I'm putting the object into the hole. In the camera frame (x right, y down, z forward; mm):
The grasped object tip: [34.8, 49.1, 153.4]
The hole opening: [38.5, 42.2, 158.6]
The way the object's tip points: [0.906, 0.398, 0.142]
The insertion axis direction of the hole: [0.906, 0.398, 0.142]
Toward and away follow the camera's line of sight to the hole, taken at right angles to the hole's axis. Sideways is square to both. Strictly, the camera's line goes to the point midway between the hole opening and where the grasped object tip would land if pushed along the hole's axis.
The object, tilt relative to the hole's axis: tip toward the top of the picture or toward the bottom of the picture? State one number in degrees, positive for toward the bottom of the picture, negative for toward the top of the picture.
0
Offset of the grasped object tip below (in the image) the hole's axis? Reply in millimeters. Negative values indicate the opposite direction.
8.6
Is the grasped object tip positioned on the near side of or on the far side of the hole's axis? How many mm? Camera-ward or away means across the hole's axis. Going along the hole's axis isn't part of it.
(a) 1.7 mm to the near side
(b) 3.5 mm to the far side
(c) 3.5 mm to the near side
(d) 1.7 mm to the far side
c
